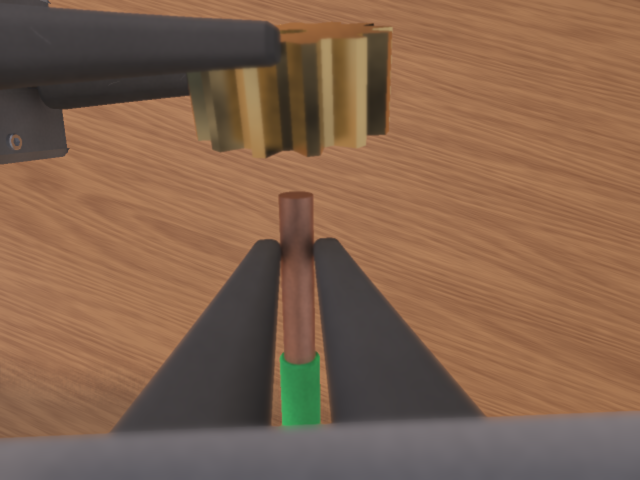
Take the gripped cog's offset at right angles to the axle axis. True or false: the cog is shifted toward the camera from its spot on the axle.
False
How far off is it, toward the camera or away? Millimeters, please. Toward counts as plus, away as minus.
-5.4 mm
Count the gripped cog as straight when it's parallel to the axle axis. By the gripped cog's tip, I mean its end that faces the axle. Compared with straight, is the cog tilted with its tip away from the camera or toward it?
It's tilted with its tip away from the camera.
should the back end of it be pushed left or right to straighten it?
right
